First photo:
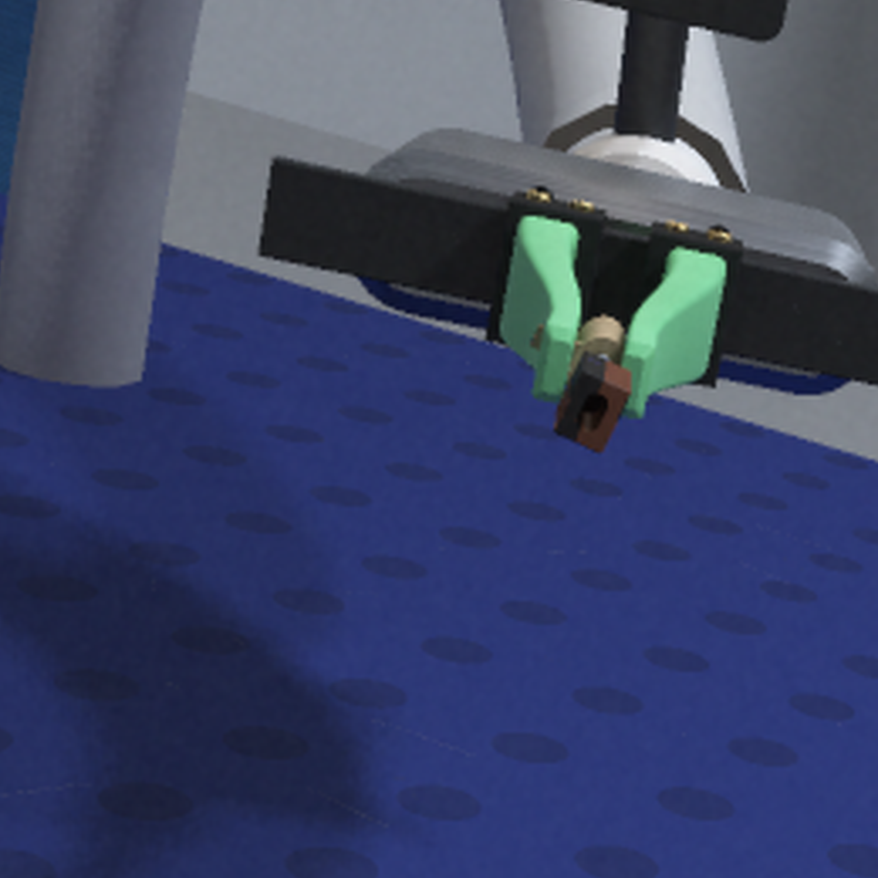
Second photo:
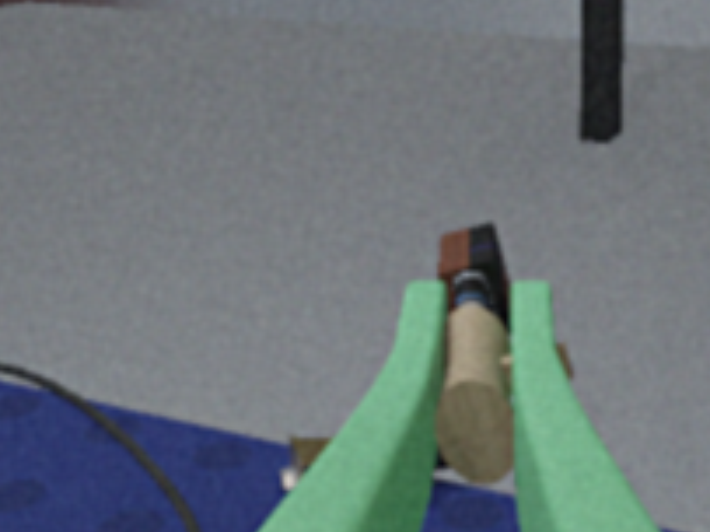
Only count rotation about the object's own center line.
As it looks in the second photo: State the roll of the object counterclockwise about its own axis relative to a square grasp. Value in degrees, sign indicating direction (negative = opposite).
14.4
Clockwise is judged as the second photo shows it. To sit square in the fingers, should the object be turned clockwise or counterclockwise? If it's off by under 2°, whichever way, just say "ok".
clockwise
